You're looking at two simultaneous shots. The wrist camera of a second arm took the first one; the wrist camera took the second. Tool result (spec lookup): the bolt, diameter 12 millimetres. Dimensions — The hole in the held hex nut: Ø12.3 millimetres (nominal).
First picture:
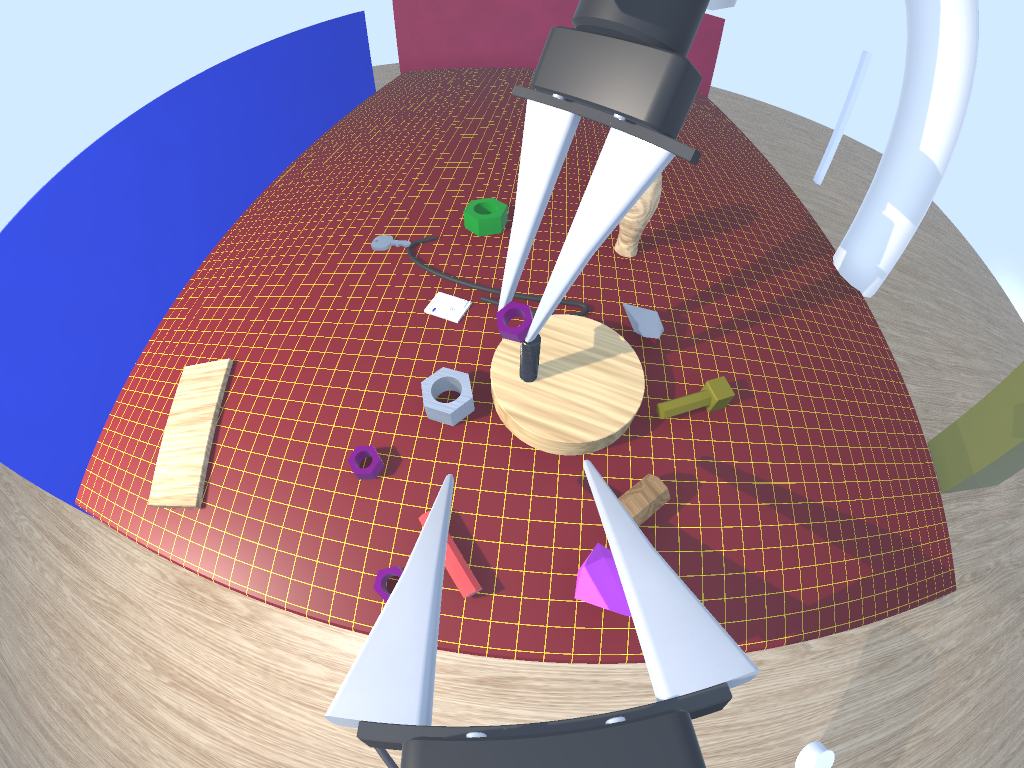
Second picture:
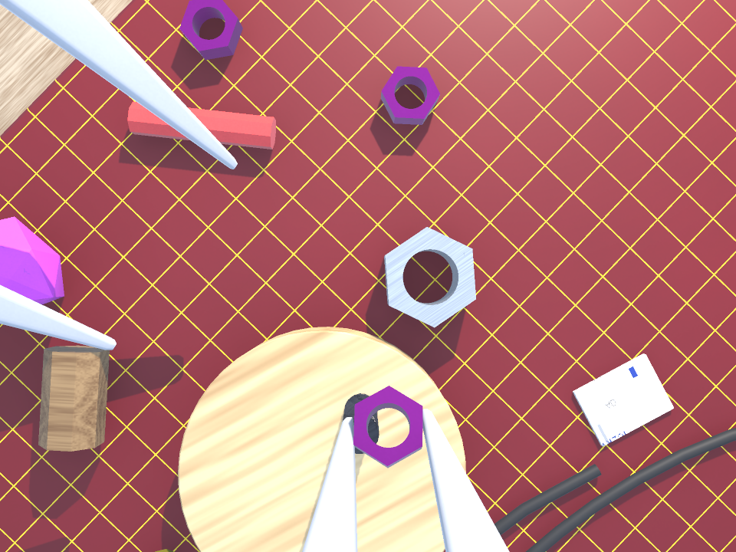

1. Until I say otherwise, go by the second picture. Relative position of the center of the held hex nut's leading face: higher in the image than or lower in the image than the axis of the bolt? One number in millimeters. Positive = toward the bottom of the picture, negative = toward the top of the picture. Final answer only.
-3.0
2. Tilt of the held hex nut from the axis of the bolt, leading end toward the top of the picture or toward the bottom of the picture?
Down
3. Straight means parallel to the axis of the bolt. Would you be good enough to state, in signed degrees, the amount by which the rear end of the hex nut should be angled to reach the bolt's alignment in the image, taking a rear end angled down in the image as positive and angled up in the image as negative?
+19°
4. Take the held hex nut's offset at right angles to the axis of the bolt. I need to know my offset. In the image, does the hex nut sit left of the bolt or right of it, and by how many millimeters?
Right of it, 8.7 mm
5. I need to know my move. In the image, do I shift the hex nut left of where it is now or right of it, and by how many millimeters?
Left of it, 8.7 mm
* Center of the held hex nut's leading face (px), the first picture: x=517, y=326
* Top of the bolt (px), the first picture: x=531, y=338
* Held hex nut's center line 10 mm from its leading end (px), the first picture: x=513, y=317
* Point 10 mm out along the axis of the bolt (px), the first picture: x=531, y=326
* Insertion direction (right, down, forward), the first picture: [-0.01, 0.55, 0.83]
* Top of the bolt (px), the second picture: x=359, y=435
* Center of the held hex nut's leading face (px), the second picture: x=388, y=429
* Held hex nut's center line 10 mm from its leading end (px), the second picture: x=388, y=425
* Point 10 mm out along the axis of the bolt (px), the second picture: x=359, y=443
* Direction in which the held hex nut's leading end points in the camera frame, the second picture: [0.03, 0.33, 0.94]
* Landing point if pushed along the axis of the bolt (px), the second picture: x=388, y=425
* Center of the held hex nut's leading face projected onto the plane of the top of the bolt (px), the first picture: x=517, y=331
